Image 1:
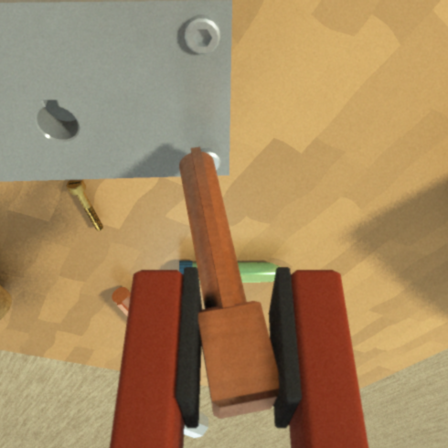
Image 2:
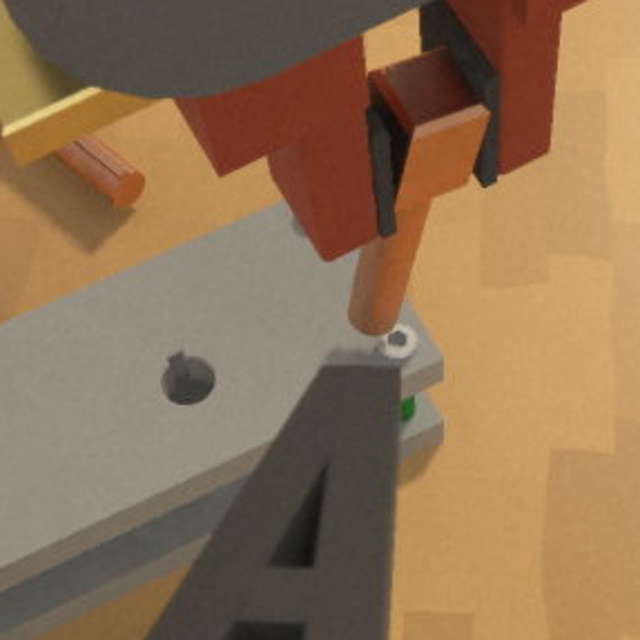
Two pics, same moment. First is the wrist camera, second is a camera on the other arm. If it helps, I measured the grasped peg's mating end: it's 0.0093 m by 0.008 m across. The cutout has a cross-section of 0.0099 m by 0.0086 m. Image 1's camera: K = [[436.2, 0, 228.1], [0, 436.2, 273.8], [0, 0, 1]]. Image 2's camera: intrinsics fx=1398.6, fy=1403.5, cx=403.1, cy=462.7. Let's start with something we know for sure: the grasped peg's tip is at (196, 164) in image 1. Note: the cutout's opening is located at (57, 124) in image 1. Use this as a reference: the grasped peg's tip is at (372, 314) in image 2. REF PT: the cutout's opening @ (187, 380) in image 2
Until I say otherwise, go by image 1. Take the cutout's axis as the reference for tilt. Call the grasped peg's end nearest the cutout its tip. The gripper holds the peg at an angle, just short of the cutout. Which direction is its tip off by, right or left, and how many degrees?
Left, 9 degrees
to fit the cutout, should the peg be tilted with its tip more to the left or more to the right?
right
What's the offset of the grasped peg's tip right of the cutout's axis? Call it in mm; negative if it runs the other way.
+31
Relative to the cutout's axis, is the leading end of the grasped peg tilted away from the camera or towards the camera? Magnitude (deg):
4° towards
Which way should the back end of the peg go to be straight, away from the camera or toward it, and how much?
Toward the camera, 4 degrees.
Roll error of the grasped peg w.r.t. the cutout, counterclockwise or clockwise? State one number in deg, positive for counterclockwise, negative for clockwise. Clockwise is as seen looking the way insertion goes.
+1
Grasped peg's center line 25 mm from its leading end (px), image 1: (215, 257)
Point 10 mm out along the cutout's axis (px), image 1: (49, 154)
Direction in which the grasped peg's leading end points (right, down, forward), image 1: [-0.19, -0.86, 0.47]
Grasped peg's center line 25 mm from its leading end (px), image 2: (395, 224)
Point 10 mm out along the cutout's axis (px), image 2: (176, 347)
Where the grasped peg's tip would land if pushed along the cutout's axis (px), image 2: (374, 335)
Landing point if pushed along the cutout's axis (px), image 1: (196, 146)
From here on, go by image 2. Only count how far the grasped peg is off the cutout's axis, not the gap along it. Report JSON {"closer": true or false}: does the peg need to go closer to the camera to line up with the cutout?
{"closer": true}
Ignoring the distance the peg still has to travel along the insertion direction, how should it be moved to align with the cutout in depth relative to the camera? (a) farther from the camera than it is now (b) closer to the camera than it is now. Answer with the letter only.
b
